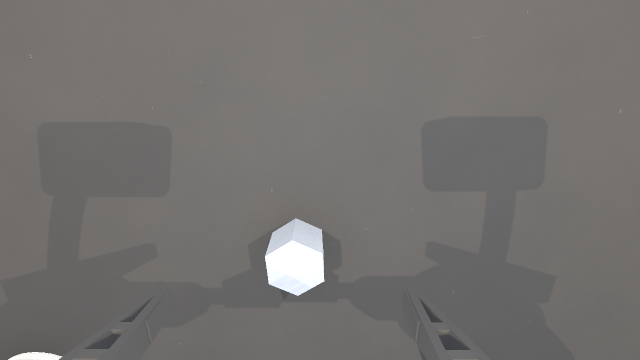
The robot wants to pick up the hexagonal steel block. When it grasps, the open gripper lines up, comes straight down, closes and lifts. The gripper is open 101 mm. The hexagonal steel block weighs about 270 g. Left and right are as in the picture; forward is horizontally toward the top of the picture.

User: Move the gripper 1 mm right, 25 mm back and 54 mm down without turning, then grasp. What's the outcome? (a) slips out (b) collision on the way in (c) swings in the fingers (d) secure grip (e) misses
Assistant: d

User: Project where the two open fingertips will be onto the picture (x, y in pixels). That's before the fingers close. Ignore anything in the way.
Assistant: [222, 269] and [377, 269]

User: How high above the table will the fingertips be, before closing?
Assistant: 26 mm
